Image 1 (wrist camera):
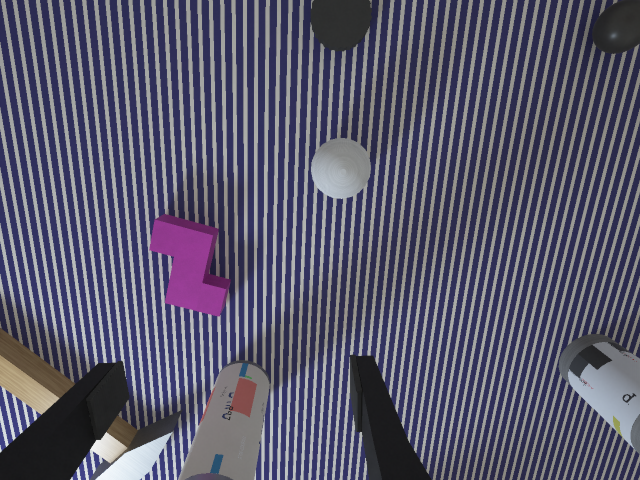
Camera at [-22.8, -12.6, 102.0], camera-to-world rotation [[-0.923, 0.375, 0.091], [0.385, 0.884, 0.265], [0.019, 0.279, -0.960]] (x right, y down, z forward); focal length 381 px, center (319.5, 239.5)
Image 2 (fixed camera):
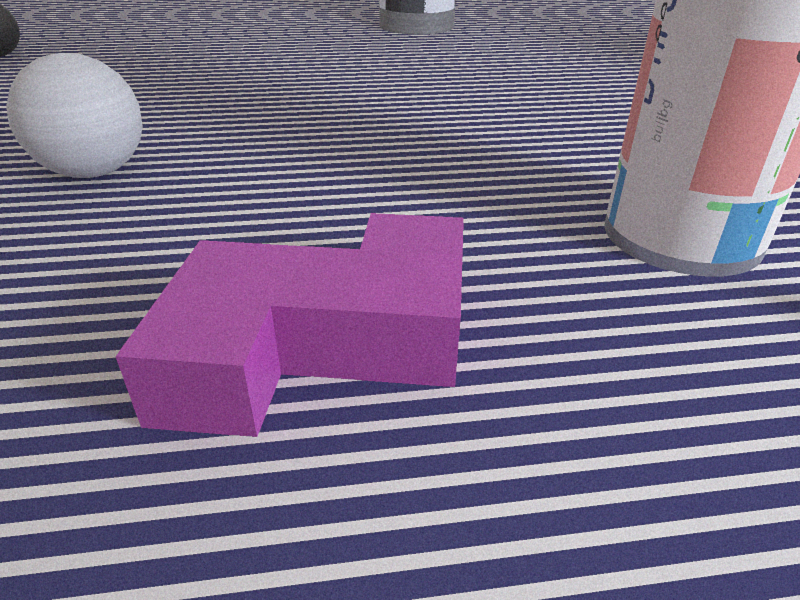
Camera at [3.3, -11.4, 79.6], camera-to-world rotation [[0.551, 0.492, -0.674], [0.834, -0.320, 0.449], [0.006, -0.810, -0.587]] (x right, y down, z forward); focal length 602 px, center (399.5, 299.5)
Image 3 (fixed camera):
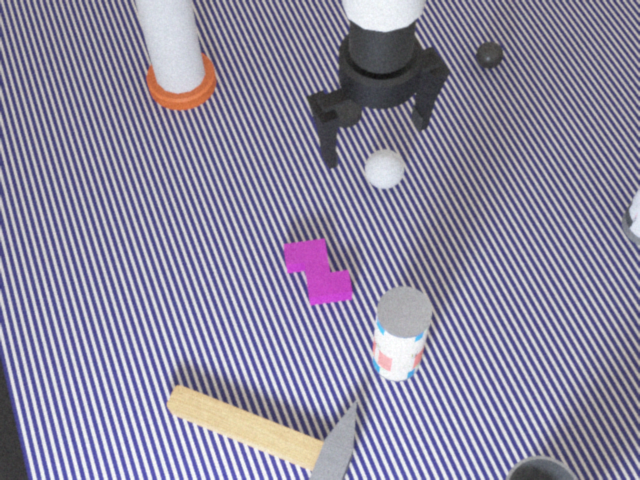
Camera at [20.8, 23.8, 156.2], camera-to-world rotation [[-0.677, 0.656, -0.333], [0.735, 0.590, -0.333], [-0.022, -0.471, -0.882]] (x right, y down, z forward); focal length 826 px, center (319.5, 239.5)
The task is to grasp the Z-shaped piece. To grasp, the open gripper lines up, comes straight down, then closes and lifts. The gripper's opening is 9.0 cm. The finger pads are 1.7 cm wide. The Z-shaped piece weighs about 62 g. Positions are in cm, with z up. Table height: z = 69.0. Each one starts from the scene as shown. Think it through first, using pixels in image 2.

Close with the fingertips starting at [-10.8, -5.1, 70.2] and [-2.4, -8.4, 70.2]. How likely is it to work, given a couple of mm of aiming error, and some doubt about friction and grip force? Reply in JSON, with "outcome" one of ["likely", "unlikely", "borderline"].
Open fingertips: [314, 256] and [361, 518]
Their height above the table: 1.2 cm
Way in: clear.
The fingers overlap it by 1.0 cm from their tips.
Width at the pads: 2.9 cm
Once gripped, the pads press on it head-on.
Weight: about 62 g
Center of mass: [321, 310], 0.1 cm horizontally from the middle of where it's gripped
The pads can hold that.
Answer: {"outcome": "likely"}

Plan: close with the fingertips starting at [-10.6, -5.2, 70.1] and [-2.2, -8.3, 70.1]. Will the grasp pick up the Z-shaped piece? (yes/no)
Open fingertips: [312, 264] and [371, 531]
Their height above the table: 1.1 cm
Way in: clear.
The fingers overlap it by 1.1 cm from their tips.
Width at the pads: 2.9 cm
Once gripped, the pads press on it about 5° from head-on.
Weight: about 62 g
Center of mass: [321, 310], 0.1 cm horizontally from the middle of where it's gripped
The pads can hold that.
Answer: yes

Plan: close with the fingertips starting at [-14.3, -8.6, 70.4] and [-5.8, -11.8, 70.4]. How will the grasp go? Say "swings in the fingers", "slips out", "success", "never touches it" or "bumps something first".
Open fingertips: [157, 234] and [115, 466]
Their height above the table: 1.4 cm
Way in: clear.
The fingers overlap it by 0.8 cm from their tips.
They meet a corner or a slope.
That's too steep for friction to hold.
Answer: slips out

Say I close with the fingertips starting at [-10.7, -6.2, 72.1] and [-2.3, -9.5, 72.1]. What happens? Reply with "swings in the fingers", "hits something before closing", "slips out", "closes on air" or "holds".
Open fingertips: [272, 210] and [295, 486]
Their height above the table: 3.1 cm
Way in: clear.
Between the pads: nothing. They close 0.9 cm short of it.
Answer: closes on air

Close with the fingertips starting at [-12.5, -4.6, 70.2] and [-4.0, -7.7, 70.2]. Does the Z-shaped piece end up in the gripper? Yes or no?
Open fingertips: [302, 229] and [348, 445]
Their height above the table: 1.2 cm
Way in: clear.
The fingers overlap it by 1.0 cm from their tips.
Width at the pads: 3.4 cm
Once gripped, the pads press on it head-on.
Weight: about 62 g
Center of mass: [321, 310], 0.1 cm horizontally from the middle of where it's gripped
The pads can hold that.
Answer: Yes

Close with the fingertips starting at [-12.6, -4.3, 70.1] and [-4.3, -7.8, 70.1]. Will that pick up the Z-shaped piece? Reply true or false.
Open fingertips: [311, 228] and [337, 441]
Their height above the table: 1.1 cm
Way in: clear.
The fingers overlap it by 1.1 cm from their tips.
Width at the pads: 3.2 cm
Once gripped, the pads press on it head-on.
Weight: about 62 g
Center of mass: [321, 310], 0.0 cm horizontally from the middle of where it's gripped
The pads can hold that.
Answer: true

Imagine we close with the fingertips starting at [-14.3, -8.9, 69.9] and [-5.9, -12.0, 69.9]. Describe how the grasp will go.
Open fingertips: [152, 248] and [107, 484]
Their height above the table: 0.9 cm
Way in: clear.
The fingers overlap it by 1.2 cm from their tips.
They meet a corner or a slope.
That's too steep for friction to hold.
Answer: It slips out as the fingers close.
